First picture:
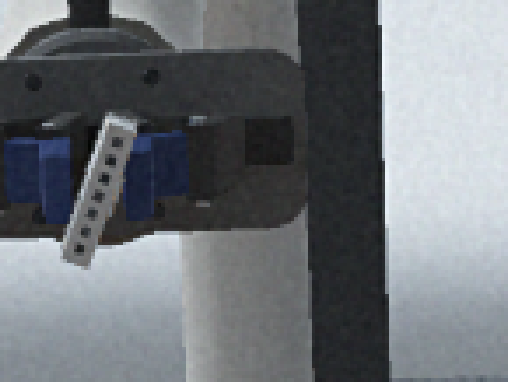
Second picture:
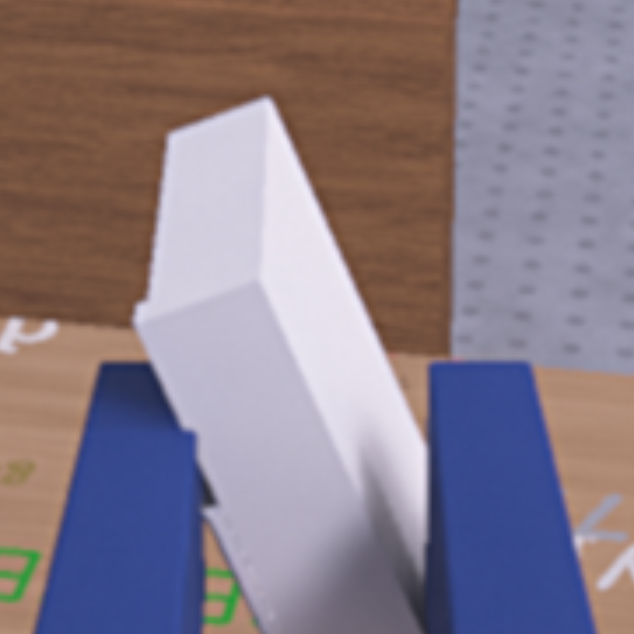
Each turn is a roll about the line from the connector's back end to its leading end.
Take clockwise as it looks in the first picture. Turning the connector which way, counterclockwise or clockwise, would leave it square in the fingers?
counterclockwise
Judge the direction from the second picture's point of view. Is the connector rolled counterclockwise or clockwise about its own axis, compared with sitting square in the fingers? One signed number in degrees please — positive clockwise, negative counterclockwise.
-22
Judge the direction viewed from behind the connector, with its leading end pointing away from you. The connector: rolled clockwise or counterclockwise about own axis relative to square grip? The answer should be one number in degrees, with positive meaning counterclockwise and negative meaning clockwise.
22
